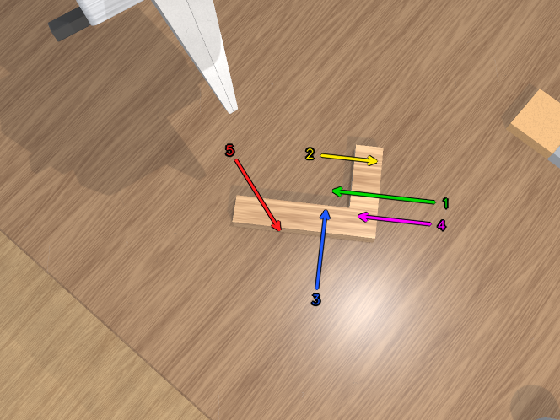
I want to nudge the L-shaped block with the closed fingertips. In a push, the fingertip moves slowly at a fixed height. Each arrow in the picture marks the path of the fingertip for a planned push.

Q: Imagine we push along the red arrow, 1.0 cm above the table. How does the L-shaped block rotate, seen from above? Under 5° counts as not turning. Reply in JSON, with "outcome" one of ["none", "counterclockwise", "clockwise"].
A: {"outcome": "counterclockwise"}
